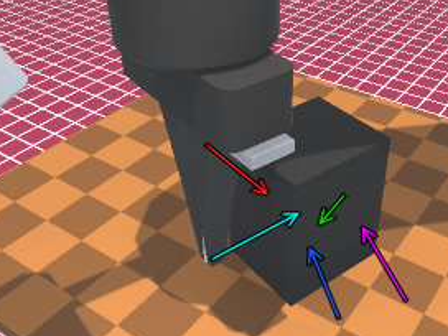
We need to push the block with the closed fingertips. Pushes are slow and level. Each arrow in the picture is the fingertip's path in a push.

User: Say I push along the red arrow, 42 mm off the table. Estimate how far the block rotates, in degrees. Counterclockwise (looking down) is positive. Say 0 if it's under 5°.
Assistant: 17
